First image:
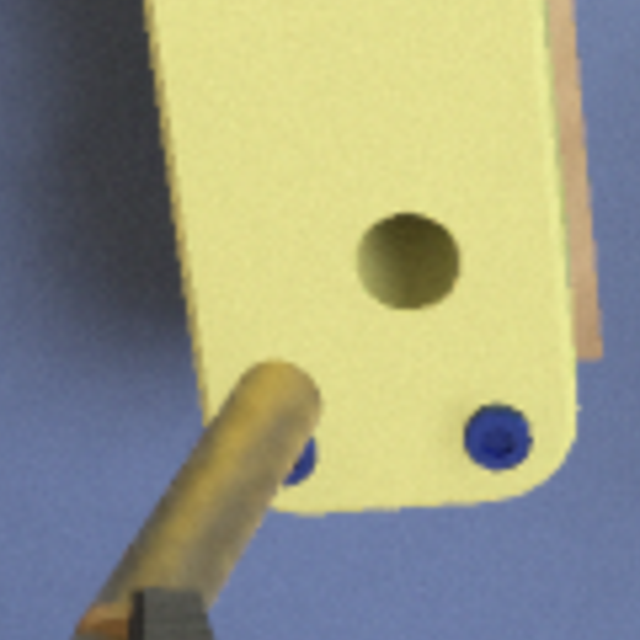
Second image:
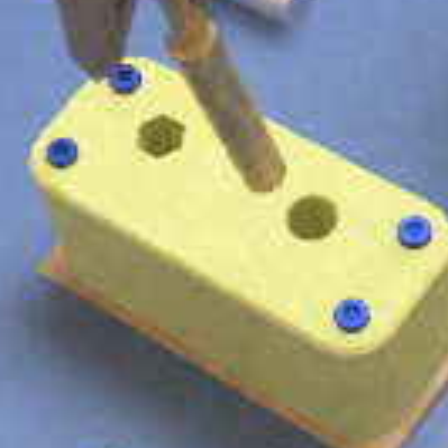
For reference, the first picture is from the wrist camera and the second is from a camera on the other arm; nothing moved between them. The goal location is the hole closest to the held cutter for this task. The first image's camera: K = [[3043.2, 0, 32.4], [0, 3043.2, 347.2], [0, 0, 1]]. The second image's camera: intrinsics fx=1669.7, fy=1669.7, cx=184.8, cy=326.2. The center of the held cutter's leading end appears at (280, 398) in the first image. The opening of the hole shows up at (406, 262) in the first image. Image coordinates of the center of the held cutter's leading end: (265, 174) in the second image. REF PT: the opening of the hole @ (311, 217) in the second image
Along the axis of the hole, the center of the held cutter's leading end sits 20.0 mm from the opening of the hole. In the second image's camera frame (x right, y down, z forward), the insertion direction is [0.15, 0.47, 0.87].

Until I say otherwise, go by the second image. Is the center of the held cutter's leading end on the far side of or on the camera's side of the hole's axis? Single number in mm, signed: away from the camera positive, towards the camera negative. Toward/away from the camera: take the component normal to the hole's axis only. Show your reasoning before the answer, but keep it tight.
The second image: leading end at (265, 174), hole at (311, 217)
The first image: leading end at (280, 398), hole at (406, 262)
Let g be the gap along the axis, d the offset away from the second image's camera, and s the offset to the right in the second image
s ≈ -4.8 mm
In the second image it looks 6.1 mm out along the axis: 0.53 g + 0.84 d + 0.02 s = 6.1
In the first image it looks 8.9 mm out along the axis: 0.38 g - 0.75 d + 0.55 s = 8.9
Solving: g = 20.0 mm, d = -5.2 mm
So: -5.2
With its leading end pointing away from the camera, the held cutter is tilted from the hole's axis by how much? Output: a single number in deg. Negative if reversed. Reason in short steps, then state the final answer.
If it were straight, the held cutter would be seen about 34° from end-on
It's seen about 29° from end-on
Its tail end leans 34 - 29 = 5° towards the camera, so its leading end points away from the camera
So: 5
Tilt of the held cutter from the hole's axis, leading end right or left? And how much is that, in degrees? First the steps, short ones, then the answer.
Leading end at (265, 174)
30 mm back along its center line: (198, 52)
If it were straight, that would be at (234, 19)
The difference has a component of 40.7 px left
At about 9.43 px/mm, that's 40.7 / 9.43 = 4.3 mm
Its tail end leans asin(4.3 / 30) = 8° that way, so its leading end points right
So: 8° right
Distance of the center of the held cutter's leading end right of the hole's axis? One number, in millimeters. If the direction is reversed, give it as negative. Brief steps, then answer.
Leading end at (265, 174), hole at (311, 217)
Gap along the axis ≈ 20.0 mm
Pushed straight in, it lands at (281, 257)
Its miss has a component of 36.3 px left
Scale that way ≈ 7.54 px/mm
Offset = 36.3 / 7.54 = 4.8 mm
So: -4.8
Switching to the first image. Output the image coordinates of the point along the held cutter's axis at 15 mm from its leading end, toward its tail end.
(216, 502)
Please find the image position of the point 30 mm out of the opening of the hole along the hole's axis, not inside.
(390, 458)
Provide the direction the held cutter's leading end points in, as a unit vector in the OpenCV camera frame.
[0.32, -0.38, 0.87]
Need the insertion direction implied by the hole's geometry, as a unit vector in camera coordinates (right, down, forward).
[0.14, -0.40, 0.90]
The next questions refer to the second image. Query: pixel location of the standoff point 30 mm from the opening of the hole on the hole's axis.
(289, 83)
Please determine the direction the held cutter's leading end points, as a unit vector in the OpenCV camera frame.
[0.28, 0.35, 0.90]
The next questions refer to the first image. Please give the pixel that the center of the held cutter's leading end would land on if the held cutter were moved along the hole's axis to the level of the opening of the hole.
(300, 274)
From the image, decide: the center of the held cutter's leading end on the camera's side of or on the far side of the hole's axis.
far side
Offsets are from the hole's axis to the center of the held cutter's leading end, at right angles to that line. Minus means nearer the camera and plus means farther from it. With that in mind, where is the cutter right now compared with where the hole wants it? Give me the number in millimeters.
+1.8 mm
